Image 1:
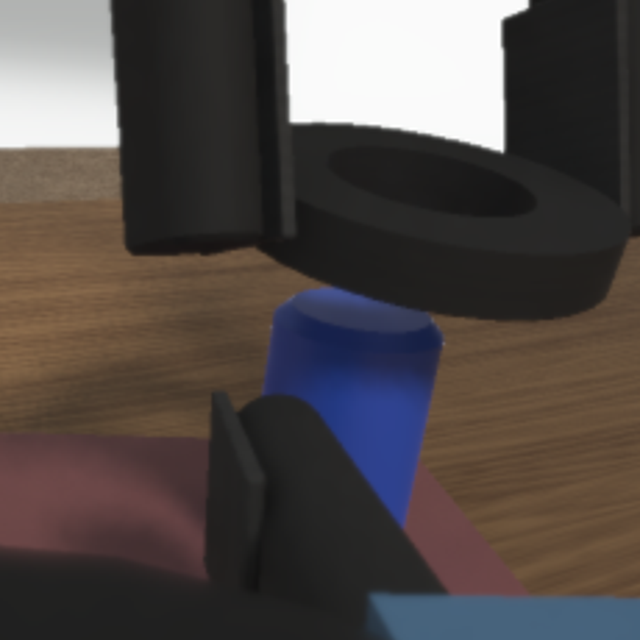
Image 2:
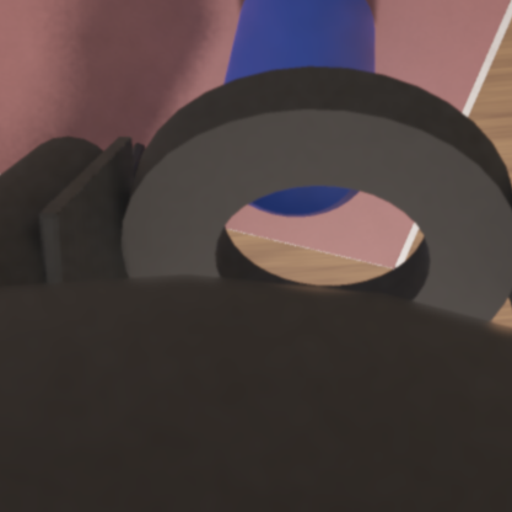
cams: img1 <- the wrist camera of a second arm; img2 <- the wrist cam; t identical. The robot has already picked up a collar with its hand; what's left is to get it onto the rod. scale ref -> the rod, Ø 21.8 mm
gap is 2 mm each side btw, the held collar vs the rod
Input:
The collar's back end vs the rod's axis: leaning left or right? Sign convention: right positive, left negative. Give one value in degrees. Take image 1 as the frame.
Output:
+4.1
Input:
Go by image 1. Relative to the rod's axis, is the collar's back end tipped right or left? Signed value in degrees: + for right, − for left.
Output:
+4.1
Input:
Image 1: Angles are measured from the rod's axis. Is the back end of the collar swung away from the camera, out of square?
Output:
No
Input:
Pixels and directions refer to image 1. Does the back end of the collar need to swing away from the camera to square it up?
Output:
Yes
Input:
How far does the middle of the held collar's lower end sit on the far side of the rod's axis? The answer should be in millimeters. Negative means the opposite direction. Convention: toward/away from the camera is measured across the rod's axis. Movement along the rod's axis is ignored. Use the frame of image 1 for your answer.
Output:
+2
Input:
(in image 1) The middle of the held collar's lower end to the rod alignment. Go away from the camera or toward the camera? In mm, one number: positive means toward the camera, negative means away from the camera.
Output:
+2
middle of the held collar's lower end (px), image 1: (414, 240)
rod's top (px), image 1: (360, 309)
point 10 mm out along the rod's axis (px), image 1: (374, 231)
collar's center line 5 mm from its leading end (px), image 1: (424, 201)
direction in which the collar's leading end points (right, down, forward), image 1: [-0.14, 0.85, 0.50]
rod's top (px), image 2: (291, 162)
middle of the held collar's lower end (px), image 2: (325, 217)
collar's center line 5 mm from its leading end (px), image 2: (324, 246)
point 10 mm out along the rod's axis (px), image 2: (286, 208)
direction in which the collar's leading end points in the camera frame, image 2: [-0.02, -0.69, 0.72]
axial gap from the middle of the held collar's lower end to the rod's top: 9 mm
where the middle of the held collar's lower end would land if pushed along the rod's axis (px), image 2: (328, 173)
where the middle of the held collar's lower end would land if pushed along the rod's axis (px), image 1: (400, 311)
